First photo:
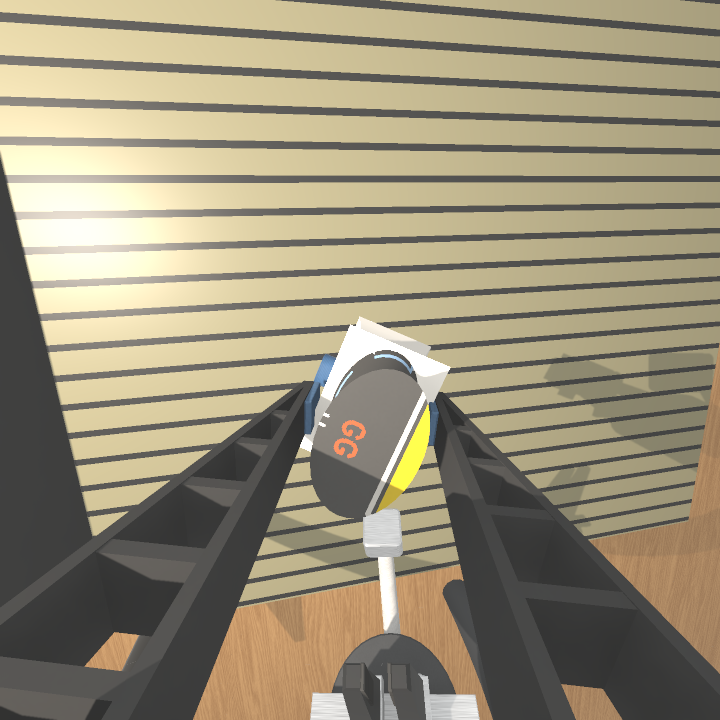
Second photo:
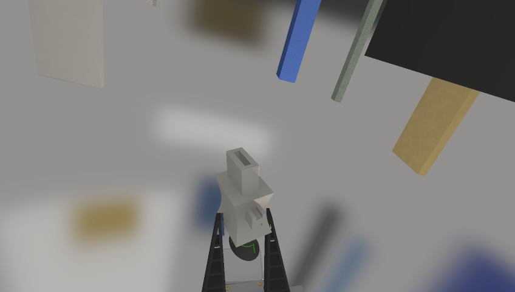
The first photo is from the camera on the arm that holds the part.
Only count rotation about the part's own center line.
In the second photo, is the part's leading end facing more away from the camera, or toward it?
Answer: Toward
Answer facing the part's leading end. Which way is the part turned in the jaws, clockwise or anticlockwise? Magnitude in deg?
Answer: Anticlockwise, 19 deg
